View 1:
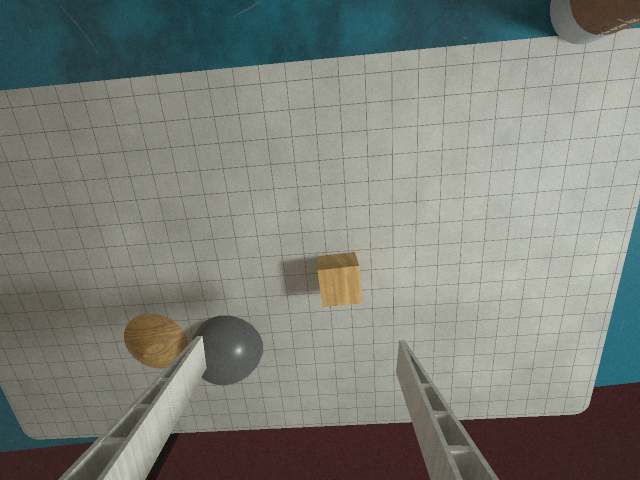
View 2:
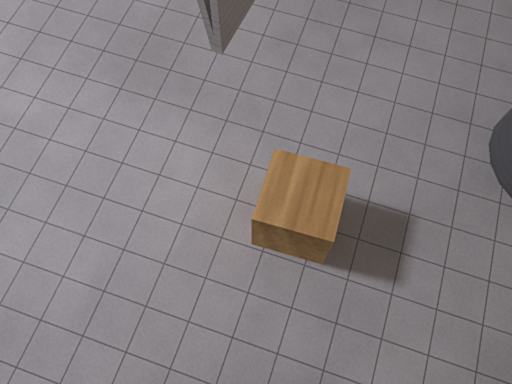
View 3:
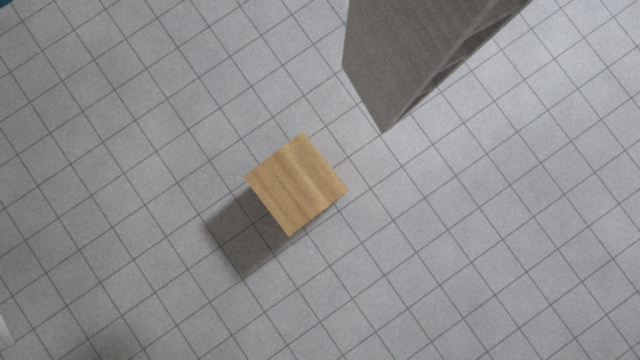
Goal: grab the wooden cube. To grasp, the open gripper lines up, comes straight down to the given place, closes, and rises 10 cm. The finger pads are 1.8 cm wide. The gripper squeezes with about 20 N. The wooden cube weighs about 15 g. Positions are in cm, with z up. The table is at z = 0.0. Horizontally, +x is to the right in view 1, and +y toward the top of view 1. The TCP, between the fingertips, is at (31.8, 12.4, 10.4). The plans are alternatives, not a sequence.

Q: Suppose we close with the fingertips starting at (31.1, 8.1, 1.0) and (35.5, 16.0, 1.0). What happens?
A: It's held firmly, and lifts cleanly.

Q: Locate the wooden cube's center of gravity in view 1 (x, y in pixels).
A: (339, 278)

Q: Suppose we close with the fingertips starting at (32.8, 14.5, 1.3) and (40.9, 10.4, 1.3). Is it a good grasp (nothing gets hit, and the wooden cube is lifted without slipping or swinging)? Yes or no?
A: No

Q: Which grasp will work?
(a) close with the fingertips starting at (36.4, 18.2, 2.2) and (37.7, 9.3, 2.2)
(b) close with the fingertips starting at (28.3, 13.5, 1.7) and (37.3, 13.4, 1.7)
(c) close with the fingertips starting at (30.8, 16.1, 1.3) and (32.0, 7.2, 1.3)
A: (b)

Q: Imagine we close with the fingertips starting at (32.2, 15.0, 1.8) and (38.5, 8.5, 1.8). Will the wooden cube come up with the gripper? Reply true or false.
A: true
